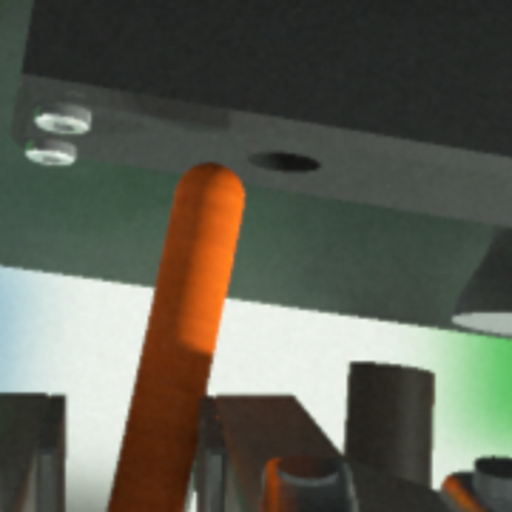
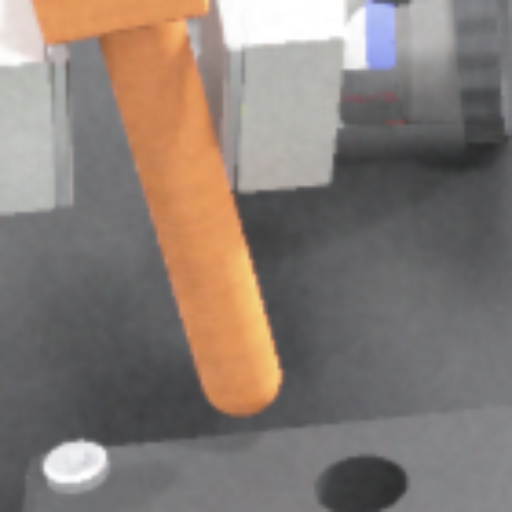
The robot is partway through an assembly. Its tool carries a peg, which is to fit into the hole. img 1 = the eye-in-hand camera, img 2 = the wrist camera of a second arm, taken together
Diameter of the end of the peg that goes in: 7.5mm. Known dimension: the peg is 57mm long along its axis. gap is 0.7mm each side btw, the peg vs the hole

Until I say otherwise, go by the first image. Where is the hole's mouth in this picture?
[283, 162]

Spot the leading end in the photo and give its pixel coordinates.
[216, 164]

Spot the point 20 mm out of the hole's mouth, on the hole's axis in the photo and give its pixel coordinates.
[270, 332]

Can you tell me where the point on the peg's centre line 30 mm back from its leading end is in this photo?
[157, 451]

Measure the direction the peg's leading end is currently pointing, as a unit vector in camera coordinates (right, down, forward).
[0.22, -0.92, 0.32]

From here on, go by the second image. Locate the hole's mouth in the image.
[361, 485]

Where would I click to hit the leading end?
[248, 405]

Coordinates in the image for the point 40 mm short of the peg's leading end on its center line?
[148, 56]

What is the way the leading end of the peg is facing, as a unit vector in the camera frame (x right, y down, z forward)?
[0.21, 0.76, 0.61]

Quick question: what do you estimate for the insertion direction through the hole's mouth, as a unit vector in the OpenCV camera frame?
[0.13, 0.81, 0.58]

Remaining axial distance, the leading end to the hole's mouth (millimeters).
4.0 mm

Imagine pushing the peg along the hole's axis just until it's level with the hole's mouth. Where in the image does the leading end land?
[254, 437]

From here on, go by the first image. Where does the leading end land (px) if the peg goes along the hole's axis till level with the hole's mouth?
[219, 130]

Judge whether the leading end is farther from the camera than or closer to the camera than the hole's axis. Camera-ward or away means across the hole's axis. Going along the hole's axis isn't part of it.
closer

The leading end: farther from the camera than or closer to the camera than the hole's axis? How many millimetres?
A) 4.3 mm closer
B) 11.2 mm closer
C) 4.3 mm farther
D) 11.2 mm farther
B

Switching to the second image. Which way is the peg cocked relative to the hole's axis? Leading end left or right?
right

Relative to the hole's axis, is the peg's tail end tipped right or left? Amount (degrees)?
left, 5°

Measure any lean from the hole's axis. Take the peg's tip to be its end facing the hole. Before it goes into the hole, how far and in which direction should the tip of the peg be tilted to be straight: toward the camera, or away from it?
3° toward the camera
